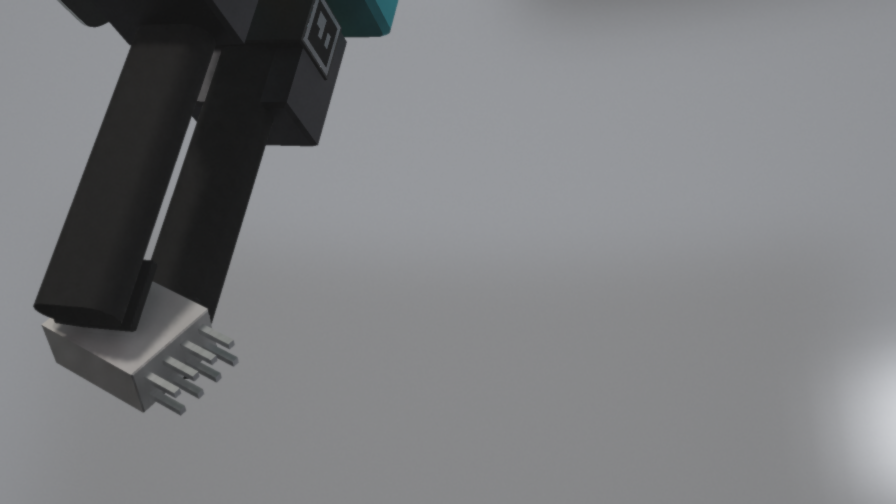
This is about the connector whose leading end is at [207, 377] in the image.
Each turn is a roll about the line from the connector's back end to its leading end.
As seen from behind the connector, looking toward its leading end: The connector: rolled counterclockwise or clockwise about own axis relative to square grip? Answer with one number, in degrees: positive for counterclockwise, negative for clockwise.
26
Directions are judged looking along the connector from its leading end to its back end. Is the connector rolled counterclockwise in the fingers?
no
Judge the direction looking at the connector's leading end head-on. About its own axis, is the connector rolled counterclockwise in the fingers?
no
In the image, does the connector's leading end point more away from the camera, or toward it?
toward
